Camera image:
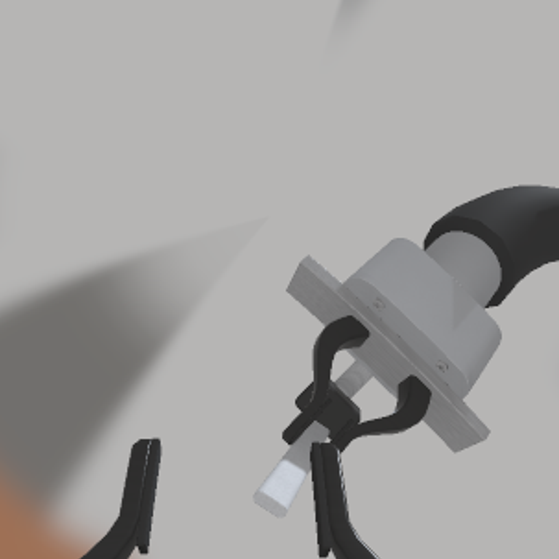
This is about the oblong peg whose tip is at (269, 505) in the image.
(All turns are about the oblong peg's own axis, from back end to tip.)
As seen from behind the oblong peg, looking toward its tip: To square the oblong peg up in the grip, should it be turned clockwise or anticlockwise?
Anticlockwise
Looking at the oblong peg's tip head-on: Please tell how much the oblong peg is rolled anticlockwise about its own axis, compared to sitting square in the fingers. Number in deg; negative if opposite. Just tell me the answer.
10.5
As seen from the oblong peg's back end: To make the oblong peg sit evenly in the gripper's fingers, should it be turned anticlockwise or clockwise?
Anticlockwise
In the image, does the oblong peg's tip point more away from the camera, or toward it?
Toward
